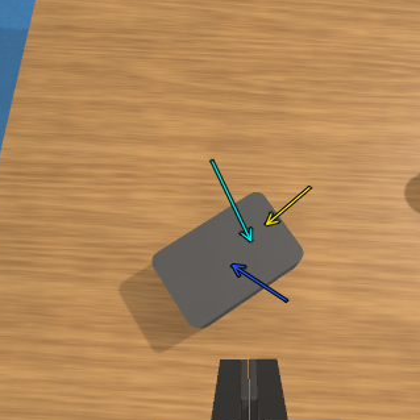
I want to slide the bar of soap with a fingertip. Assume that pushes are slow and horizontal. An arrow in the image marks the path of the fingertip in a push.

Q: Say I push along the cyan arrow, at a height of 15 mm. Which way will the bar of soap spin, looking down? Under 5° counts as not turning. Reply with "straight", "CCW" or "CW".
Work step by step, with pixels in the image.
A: The push goes from (212, 160) to (250, 240).
In the image, it goes mostly down.
The center of mass is at (229, 260).
The push's line passes right of the center of mass.
Pushing down, right of the center of mass, turns it clockwise.
Answer: CW
